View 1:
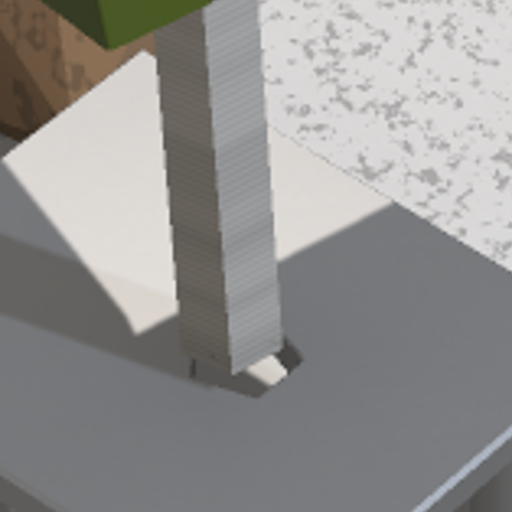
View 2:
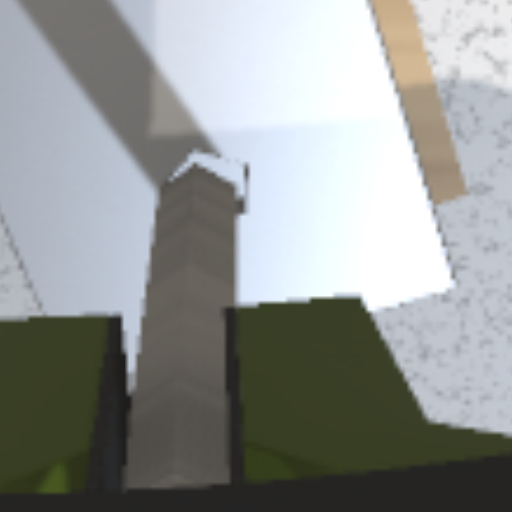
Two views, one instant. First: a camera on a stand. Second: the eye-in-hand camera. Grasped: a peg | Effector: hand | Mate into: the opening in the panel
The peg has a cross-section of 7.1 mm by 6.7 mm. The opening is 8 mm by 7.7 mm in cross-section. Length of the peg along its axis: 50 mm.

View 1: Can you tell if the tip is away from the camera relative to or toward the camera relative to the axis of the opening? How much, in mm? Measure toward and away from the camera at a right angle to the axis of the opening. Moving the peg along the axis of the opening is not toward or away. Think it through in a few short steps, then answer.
View 1: tip at [232, 345], opening at [242, 354]
View 2: tip at [198, 196], opening at [208, 189]
Let g be the gap along the axis, d the offset away from view 1's camera, and s the offset to the right in view 1
s ≈ -0.7 mm
In view 1 it looks 0.6 mm out along the axis: 0.7 g + 0.71 d = 0.6
In view 2 it looks 0.7 mm out along the axis: 0.49 g - 0.73 d + 0.49 s = 0.7
Solving: g = 1.4 mm, d = -0.5 mm
So: Toward, 0.5 mm
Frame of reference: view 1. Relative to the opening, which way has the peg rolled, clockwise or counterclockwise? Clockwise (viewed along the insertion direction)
Clockwise
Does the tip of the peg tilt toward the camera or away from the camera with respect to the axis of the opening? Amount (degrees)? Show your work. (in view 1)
If it were straight, the peg would be seen about 45° from end-on
It's seen about 48° from end-on
Its tail end leans 48 - 45 = 3° away from the camera, so its tip points toward the camera
So: Toward, 3 degrees
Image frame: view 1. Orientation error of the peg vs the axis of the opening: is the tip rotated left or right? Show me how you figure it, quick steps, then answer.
Tip at [232, 345]
20 mm back along its center line: [215, 125]
If it were straight, that would be at [235, 136]
The difference has a component of 20.7 px left
At about 14.8 px/mm, that's 20.7 / 14.8 = 1.4 mm
Its tail end leans asin(1.4 / 20) = 4° that way, so its tip points right
So: Right
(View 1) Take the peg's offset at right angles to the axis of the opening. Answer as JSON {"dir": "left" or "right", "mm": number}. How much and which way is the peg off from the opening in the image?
{"dir": "left", "mm": 0.7}
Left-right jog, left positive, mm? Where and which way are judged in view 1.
-0.7 mm
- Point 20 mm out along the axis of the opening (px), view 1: [246, 147]
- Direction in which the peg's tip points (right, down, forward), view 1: [0.03, 0.69, 0.72]
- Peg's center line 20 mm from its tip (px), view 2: [192, 298]
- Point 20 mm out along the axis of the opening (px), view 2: [210, 306]
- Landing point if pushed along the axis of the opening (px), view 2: [198, 189]
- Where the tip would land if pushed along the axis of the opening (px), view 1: [232, 359]
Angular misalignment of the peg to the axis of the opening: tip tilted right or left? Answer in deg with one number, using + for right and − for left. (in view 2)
2
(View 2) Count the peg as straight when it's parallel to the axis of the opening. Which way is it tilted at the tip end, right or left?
right
